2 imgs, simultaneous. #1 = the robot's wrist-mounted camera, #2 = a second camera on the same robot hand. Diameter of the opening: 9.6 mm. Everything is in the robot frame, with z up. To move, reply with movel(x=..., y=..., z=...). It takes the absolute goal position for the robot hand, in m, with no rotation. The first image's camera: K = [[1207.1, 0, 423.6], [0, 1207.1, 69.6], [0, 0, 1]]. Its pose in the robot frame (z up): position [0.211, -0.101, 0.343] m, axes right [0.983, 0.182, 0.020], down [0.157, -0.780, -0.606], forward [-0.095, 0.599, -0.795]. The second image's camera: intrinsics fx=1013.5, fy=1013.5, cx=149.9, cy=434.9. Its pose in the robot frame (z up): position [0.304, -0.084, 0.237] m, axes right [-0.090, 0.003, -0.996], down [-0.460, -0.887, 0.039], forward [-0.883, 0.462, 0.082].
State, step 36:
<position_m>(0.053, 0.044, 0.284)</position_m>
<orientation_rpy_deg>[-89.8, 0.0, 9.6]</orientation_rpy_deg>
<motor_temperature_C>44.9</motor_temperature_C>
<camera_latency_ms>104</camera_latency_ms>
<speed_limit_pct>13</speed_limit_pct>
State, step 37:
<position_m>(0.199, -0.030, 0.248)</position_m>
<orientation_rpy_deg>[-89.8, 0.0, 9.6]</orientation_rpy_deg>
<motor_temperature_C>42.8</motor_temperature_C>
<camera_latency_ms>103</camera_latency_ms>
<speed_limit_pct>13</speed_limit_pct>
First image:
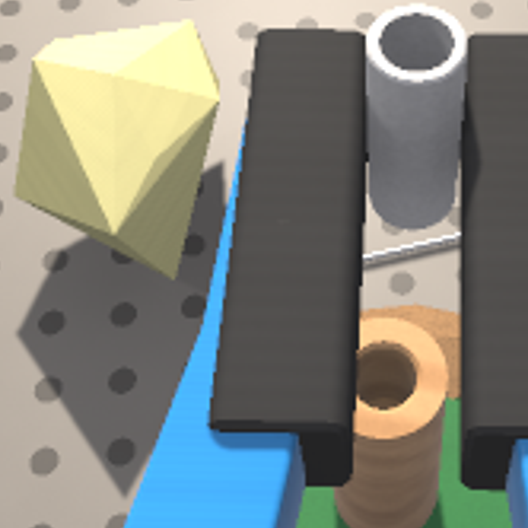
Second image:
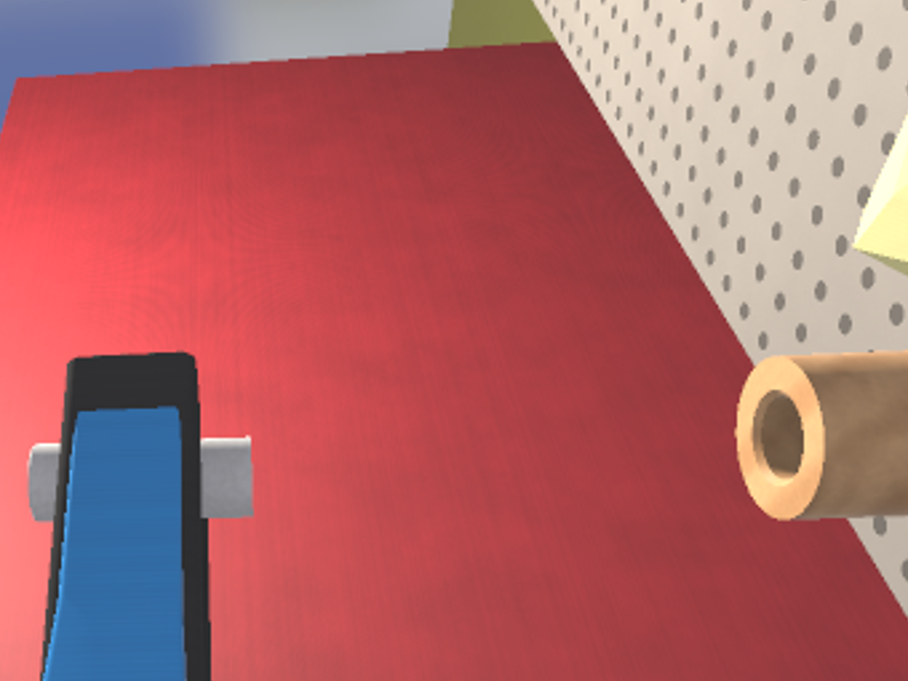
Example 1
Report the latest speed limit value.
13%
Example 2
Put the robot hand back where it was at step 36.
movel(x=0.053, y=0.044, z=0.284)
